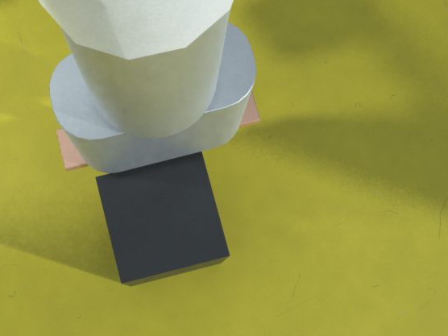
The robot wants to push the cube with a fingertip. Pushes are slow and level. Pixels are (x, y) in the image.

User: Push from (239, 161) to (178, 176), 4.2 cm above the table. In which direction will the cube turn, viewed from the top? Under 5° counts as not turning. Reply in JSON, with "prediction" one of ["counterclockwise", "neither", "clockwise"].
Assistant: {"prediction": "counterclockwise"}
